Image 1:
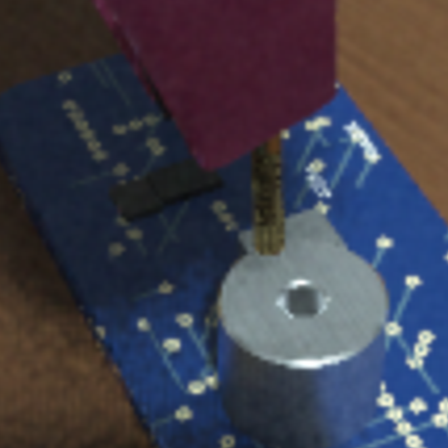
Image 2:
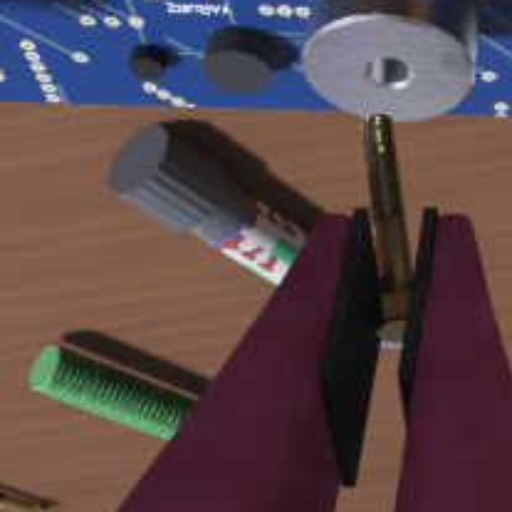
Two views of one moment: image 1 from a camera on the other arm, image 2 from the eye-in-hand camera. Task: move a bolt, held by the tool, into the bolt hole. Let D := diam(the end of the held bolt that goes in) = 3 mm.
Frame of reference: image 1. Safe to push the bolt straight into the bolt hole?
No. Tilt the bolt's rear end 2 degrees right and 12 degrees towards the camera, pivoting on its tip. Shift the bolt 3.3 mm right and 1.5 mm away from the camera. Then slide it straight in.
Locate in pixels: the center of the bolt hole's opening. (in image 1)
(302, 298)
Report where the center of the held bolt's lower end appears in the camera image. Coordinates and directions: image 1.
(269, 248)
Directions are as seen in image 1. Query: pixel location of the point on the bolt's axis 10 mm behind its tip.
(266, 155)
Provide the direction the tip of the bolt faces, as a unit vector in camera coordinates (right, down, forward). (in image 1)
[0.05, 0.76, 0.65]
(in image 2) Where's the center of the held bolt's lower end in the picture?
(377, 122)
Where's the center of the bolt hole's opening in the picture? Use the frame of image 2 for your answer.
(388, 73)
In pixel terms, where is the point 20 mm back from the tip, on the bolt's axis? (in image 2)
(401, 320)
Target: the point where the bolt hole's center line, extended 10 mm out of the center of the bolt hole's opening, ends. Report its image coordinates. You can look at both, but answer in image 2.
(377, 157)
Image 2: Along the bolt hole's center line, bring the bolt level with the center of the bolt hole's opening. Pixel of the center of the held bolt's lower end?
(386, 50)
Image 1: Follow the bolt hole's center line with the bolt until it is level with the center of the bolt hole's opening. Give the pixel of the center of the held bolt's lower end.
(268, 309)
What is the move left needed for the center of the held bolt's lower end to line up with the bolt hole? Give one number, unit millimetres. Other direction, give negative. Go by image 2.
-0.5
